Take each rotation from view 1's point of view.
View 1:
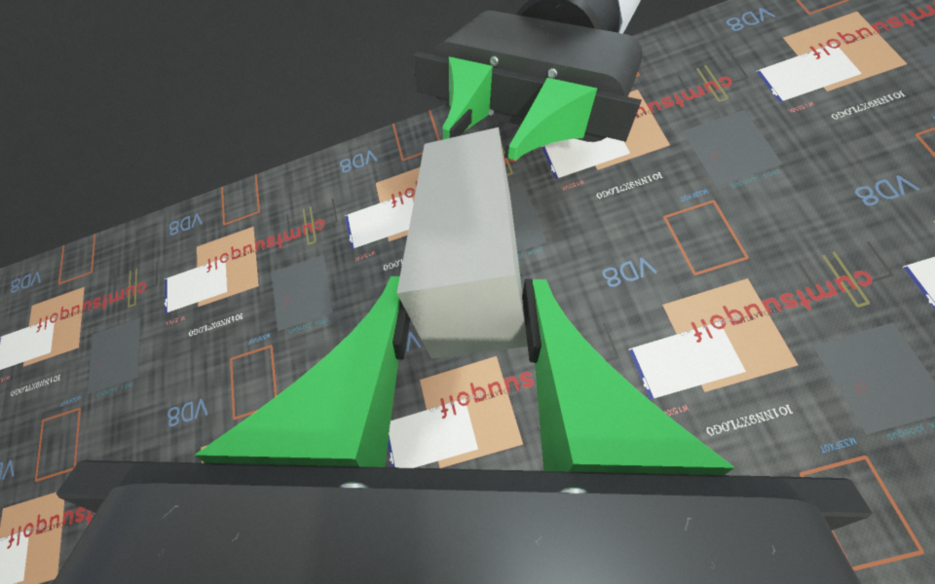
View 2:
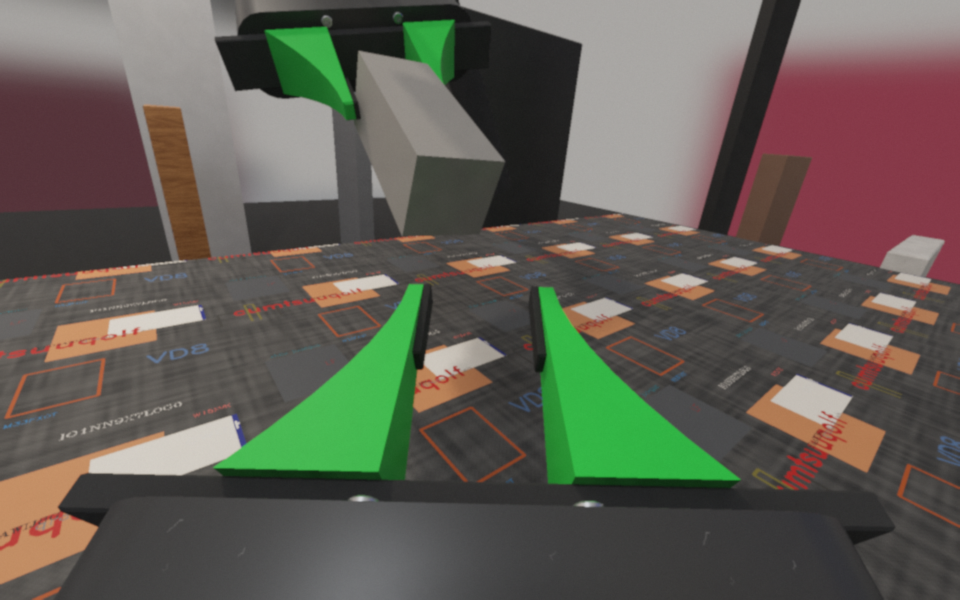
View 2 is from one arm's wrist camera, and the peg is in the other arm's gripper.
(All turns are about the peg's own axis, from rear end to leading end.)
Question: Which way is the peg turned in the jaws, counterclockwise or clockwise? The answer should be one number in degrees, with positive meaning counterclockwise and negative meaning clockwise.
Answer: +14
